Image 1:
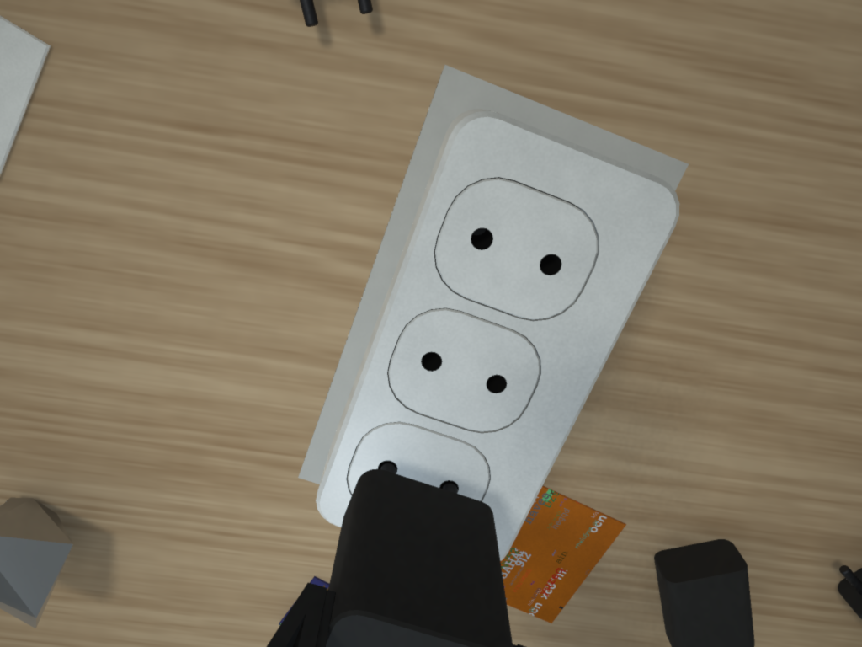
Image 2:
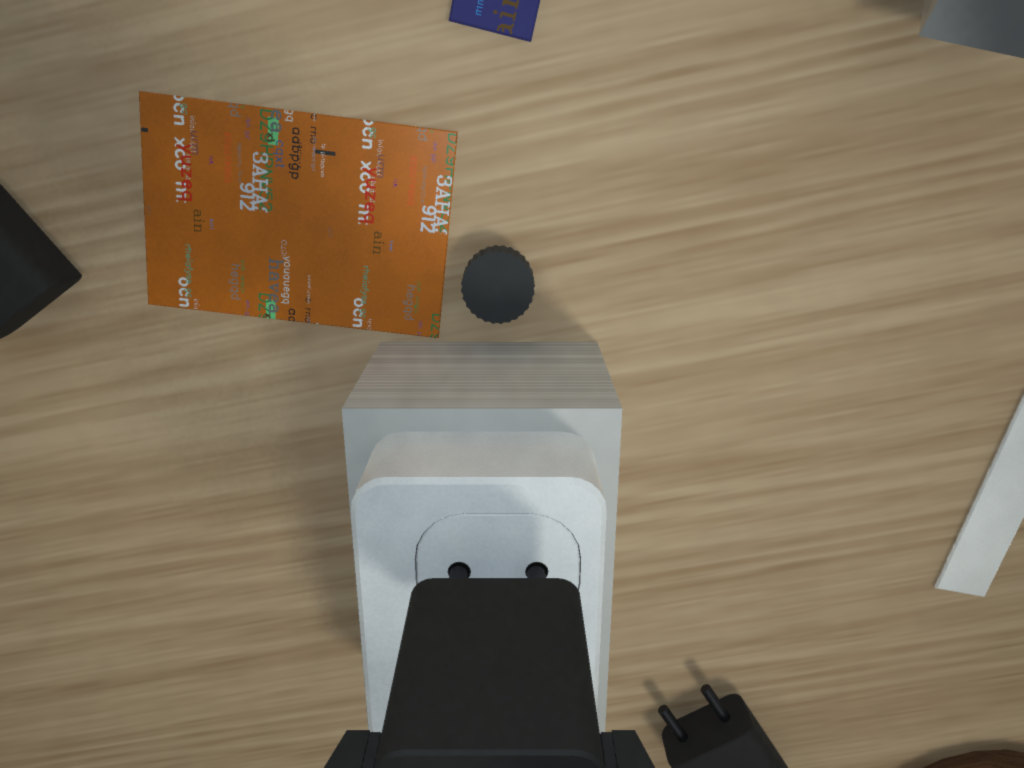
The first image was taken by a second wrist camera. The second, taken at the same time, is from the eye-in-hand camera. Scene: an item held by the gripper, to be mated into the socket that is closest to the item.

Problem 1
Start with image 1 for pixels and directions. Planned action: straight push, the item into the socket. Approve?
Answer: Yes. It's lined up and straight, so push it straight in.
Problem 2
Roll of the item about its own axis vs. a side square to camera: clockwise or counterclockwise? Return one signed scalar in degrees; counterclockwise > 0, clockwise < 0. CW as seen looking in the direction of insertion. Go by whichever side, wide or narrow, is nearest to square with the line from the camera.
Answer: -19
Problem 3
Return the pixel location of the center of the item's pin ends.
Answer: [419, 478]
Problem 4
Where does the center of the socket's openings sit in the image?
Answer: [418, 478]
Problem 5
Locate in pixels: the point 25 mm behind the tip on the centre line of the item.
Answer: [417, 535]
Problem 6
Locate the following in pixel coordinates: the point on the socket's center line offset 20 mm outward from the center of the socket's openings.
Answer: [417, 522]
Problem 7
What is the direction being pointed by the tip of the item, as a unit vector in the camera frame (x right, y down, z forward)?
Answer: [0.00, -0.34, 0.94]
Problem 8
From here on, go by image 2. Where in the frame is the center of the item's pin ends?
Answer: [497, 572]
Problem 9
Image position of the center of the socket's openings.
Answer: [498, 571]
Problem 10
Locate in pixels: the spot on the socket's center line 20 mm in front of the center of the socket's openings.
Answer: [496, 624]
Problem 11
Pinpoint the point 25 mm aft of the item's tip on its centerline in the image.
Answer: [495, 639]
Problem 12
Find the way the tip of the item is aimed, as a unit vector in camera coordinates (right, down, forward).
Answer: [0.00, -0.34, 0.94]
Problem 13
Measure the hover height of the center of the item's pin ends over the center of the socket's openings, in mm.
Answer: 0.2
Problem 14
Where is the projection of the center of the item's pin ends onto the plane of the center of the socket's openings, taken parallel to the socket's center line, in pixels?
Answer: [497, 572]
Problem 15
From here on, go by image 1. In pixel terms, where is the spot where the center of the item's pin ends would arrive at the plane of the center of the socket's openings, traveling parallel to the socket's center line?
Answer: [419, 478]
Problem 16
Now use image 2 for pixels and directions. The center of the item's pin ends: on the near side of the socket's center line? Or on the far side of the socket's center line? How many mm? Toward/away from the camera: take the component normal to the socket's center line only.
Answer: 0.1 mm to the far side
